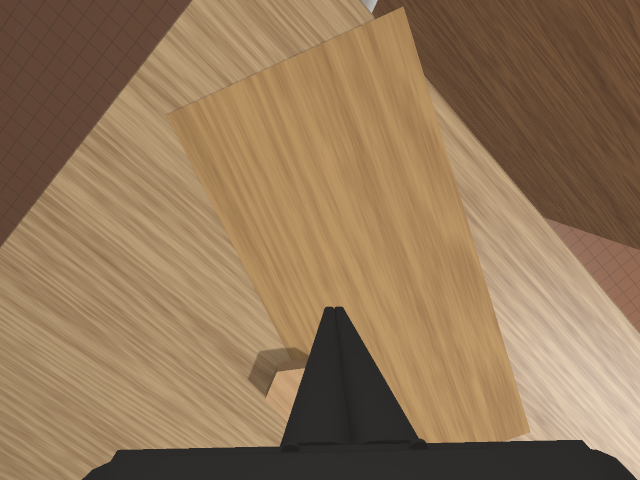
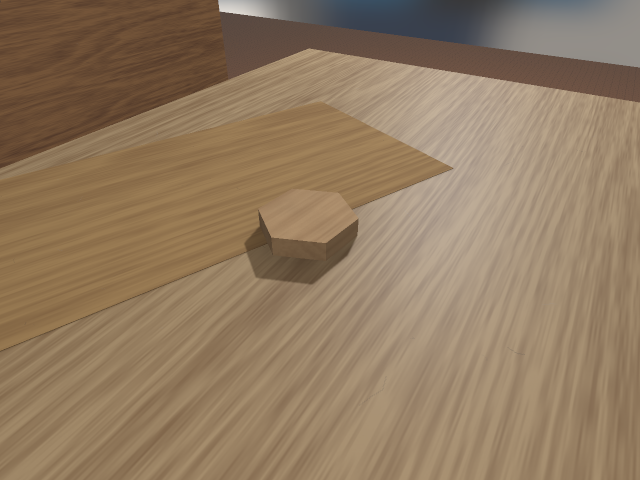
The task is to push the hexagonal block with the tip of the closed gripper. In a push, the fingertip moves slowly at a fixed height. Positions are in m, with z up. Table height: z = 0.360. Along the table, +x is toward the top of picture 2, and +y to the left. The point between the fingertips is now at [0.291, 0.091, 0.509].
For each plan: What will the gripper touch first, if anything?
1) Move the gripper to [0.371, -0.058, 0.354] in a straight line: The table
